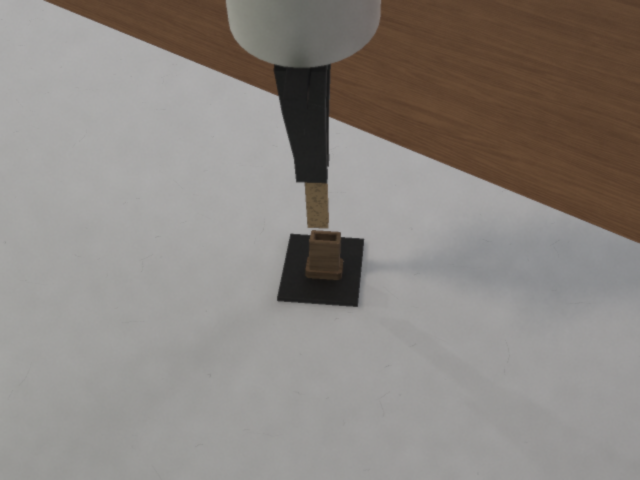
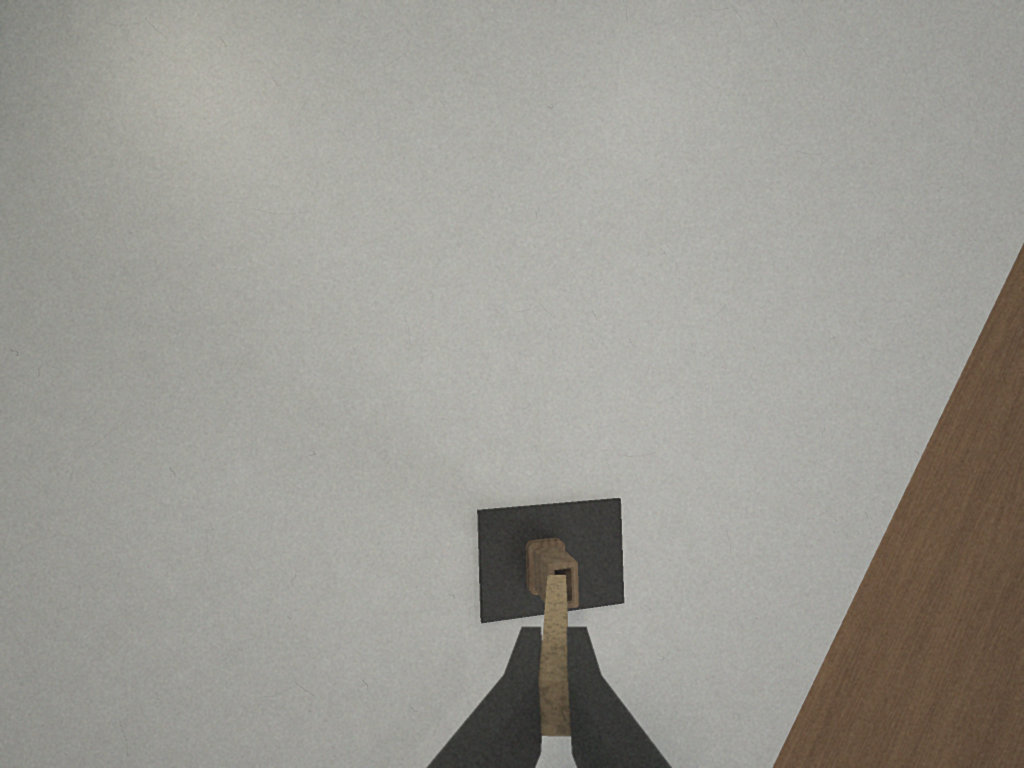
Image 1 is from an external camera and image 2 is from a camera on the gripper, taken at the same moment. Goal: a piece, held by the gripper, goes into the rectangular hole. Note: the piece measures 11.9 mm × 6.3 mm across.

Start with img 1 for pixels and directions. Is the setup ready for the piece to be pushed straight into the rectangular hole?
No. Swing the piece's tail end 2 degrees to the right and 19 degrees away from the viewer, pivoting on its tip. Move the piece 4.2 mm to the right and 6.6 mm away from the viewer. Then push it straight in.
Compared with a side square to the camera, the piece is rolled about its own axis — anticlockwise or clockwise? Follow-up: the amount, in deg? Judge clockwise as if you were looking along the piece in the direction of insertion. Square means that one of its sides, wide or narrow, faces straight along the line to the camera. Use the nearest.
clockwise, 6 degrees
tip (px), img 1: [318, 223]
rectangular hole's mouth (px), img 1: [325, 236]
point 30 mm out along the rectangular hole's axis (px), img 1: [326, 193]
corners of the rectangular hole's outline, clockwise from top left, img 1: [315, 232], [336, 233], [335, 240], [314, 238]
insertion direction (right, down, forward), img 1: [-0.02, 0.82, 0.58]
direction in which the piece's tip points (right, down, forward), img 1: [0.03, 0.58, 0.81]
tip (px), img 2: [557, 592]
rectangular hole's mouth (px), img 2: [563, 586]
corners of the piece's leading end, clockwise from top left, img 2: [547, 575], [565, 574], [567, 609], [549, 609]
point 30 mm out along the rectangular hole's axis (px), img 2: [595, 621]
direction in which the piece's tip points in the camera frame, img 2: [0.10, 0.02, 0.99]
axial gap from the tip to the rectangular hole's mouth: 13.3 mm
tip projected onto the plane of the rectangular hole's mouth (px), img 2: [546, 578]
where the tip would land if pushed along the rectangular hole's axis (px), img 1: [317, 242]
